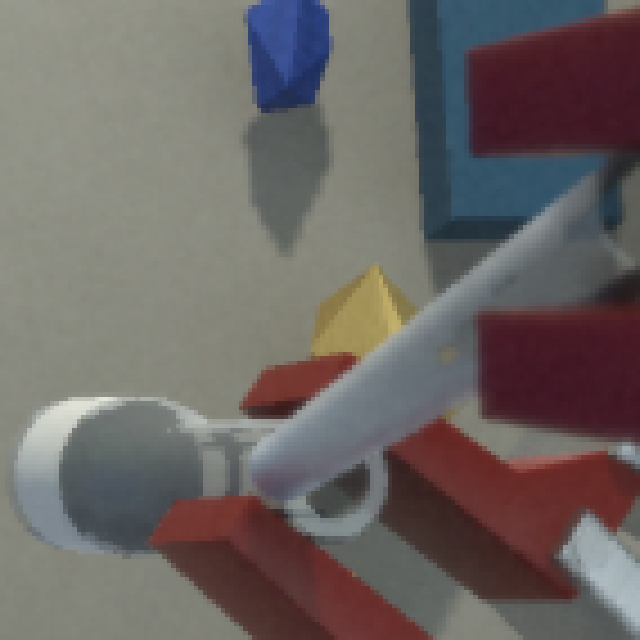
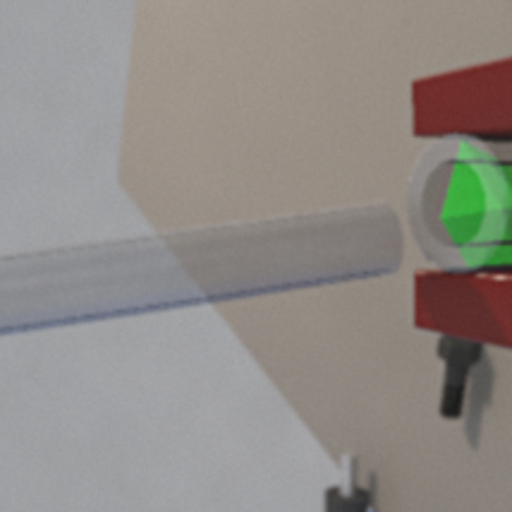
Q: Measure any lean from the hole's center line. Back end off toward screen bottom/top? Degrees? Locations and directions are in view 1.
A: Toward screen top, 5.7°

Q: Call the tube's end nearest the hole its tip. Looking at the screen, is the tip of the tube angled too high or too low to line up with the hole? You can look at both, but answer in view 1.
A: Too low

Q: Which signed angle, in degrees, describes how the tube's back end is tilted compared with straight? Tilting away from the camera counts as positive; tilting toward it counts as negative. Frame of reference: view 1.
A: -19.8°

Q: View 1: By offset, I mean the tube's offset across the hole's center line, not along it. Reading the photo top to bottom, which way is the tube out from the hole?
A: Toward the top

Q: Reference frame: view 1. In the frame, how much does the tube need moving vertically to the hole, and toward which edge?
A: 1.4 mm, toward the bottom edge

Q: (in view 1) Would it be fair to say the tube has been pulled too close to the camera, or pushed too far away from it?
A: pulled

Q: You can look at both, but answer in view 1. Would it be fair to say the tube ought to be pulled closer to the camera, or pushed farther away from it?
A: pushed
